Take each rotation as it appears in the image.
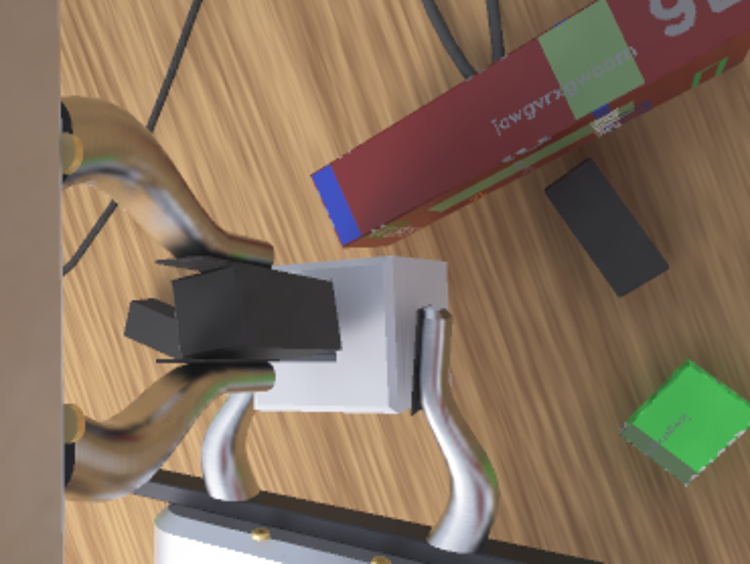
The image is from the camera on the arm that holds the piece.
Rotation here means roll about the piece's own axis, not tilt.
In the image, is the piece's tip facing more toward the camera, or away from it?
Away

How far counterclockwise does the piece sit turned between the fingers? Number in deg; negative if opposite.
8
